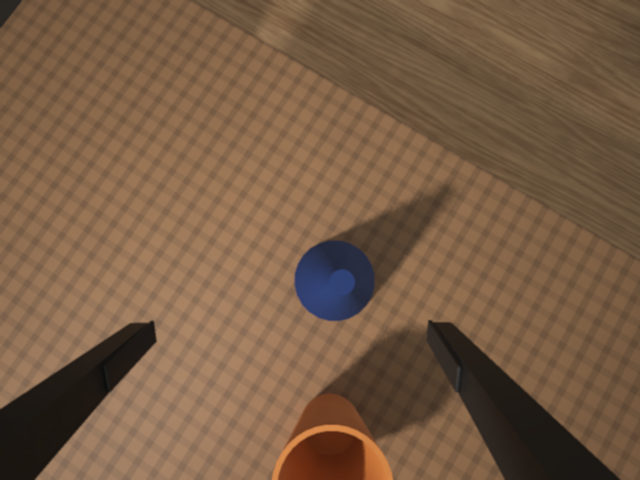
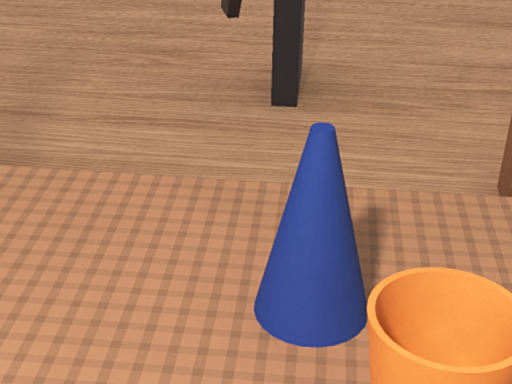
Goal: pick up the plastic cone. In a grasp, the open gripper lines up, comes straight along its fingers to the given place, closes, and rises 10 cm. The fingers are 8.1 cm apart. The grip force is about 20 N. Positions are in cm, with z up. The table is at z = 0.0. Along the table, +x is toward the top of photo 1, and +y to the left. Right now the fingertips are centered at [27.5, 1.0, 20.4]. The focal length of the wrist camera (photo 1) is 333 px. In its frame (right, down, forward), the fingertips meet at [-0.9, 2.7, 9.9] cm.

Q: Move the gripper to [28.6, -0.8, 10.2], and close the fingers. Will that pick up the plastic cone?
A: Yes
